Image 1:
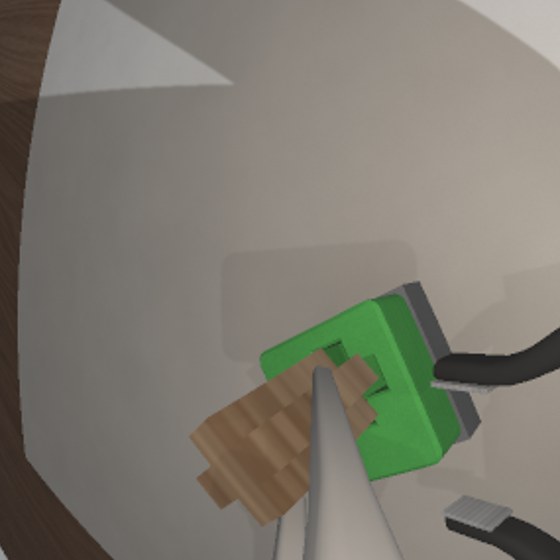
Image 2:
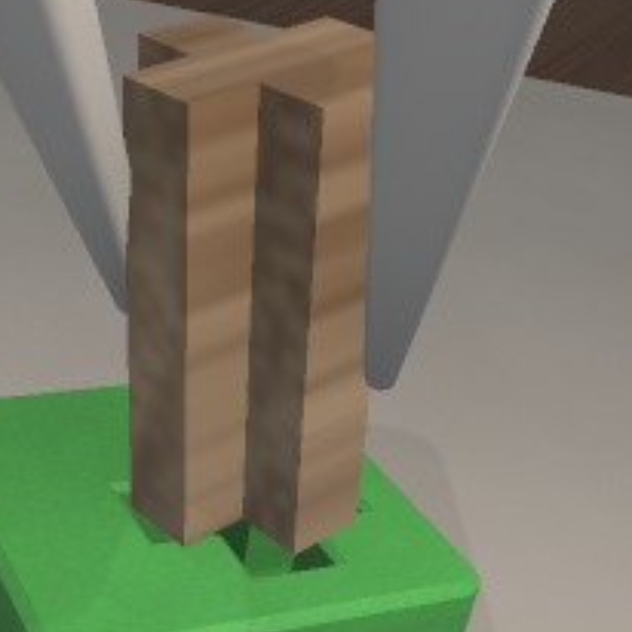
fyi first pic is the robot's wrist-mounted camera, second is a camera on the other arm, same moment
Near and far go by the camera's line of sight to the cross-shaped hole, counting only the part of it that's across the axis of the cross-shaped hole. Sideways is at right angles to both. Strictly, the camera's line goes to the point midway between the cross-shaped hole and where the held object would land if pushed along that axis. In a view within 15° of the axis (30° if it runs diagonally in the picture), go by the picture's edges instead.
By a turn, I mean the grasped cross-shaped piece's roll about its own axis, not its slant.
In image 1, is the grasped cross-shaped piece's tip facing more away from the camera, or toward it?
away

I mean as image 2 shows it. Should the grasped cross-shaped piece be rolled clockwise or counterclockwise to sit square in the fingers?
counterclockwise
